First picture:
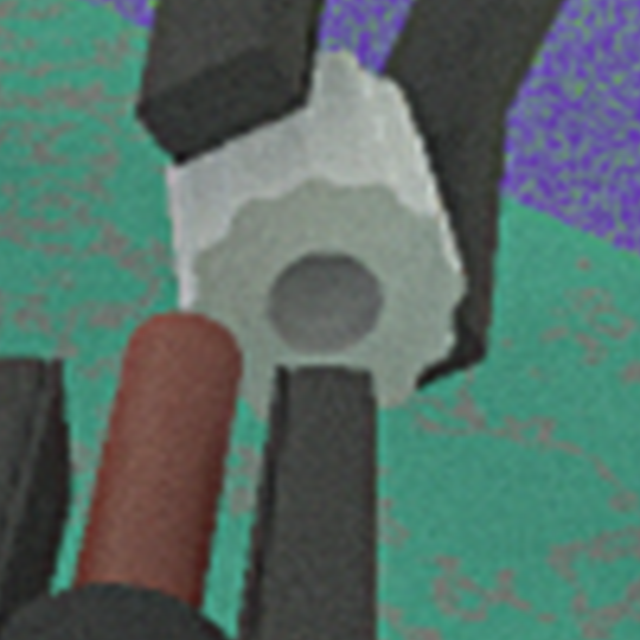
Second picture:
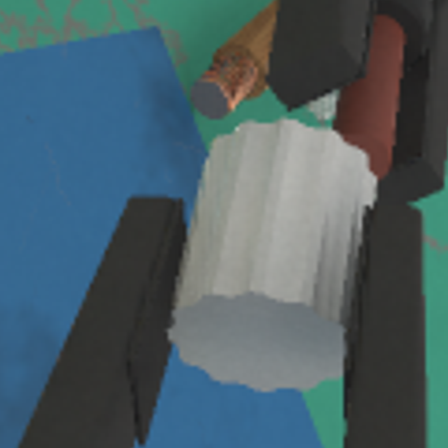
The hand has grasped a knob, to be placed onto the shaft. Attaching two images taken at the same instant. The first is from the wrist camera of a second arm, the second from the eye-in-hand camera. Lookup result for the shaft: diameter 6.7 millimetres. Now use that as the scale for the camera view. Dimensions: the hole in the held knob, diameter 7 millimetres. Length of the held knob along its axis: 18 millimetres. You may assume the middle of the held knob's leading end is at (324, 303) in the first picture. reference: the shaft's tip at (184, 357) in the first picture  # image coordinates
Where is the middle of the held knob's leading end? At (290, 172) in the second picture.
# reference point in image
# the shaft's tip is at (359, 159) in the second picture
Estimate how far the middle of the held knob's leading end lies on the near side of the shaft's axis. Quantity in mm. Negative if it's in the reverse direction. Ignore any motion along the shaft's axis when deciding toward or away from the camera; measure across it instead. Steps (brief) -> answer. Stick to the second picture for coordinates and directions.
The second picture: leading end at (290, 172), shaft at (359, 159)
The first picture: leading end at (324, 303), shaft at (184, 357)
Let g be the gap along the axis, d the offset away from the second picture's camera, and s the offset to the right in the second picture
s ≈ -6.6 mm
In the second picture it looks 2.1 mm out along the axis: 0.64 g + 0.77 d + 0.03 s = 2.1
In the first picture it looks 4.5 mm out along the axis: 0.67 g - 0.58 d + 0.46 s = 4.5
Solving: g = 8.0 mm, d = -3.7 mm
So: 3.7

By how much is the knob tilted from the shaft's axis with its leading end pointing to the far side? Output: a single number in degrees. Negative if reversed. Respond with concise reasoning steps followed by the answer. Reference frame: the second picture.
If it were straight, the knob would be seen about 41° from end-on
It's seen about 55° from end-on
Its tail end leans 55 - 41 = 14° to the far side, so its leading end points to the near side
So: -14
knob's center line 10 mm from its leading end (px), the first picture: (306, 220)
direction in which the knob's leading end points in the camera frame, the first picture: [0.14, 0.28, -0.95]
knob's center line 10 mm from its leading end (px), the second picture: (274, 262)
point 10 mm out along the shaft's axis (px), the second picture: (349, 226)
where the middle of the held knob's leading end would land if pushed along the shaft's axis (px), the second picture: (301, 120)
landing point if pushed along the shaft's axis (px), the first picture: (312, 398)

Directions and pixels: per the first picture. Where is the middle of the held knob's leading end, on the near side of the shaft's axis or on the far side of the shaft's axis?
far side
